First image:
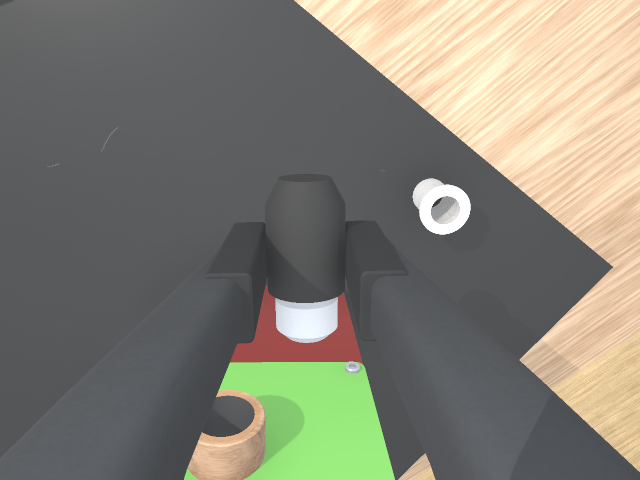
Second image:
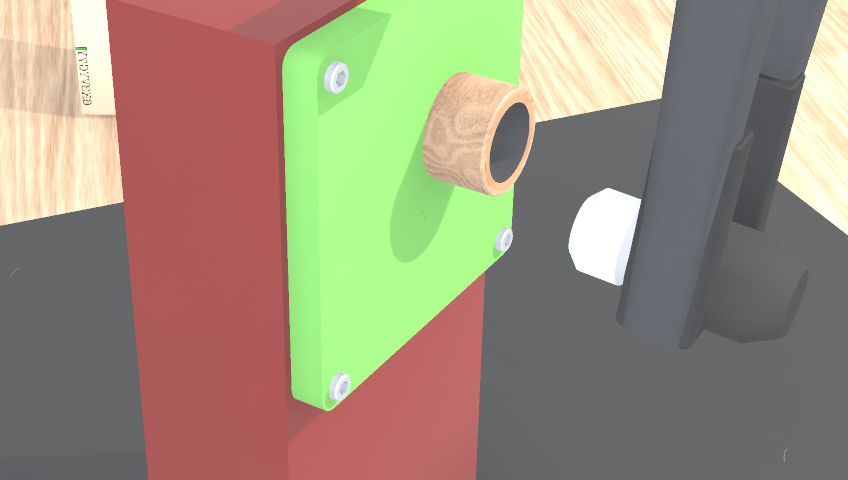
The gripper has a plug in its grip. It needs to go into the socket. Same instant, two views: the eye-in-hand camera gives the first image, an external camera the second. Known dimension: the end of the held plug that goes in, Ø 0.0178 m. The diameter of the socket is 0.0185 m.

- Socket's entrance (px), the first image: [224, 415]
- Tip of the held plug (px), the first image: [307, 332]
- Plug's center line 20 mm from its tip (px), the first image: [306, 267]
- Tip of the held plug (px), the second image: [582, 225]
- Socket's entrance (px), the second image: [509, 142]
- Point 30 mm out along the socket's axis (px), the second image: [632, 178]
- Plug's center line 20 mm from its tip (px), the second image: [673, 259]
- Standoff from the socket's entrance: 30 mm
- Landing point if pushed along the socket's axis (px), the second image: [453, 185]
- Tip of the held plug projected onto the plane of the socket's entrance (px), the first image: [303, 415]
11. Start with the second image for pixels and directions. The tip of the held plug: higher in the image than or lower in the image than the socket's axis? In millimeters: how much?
12 mm lower
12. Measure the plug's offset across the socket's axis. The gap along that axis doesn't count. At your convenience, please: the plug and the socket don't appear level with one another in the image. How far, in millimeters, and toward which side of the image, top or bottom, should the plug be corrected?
Toward the top, 12 mm
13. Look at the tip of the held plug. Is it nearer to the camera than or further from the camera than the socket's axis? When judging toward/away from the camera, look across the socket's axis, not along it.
Nearer
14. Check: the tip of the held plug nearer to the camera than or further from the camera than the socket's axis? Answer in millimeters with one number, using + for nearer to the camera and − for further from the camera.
21
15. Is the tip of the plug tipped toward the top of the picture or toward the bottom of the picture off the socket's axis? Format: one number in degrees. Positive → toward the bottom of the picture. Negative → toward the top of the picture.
-3
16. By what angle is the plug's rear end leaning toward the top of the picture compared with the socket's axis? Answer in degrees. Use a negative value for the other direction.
-3
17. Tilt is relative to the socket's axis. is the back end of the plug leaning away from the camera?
yes
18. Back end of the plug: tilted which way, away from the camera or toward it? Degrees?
Away from the camera, 5°
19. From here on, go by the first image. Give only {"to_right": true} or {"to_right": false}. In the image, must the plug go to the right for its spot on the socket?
{"to_right": false}
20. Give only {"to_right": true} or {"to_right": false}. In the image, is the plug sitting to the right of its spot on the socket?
{"to_right": true}
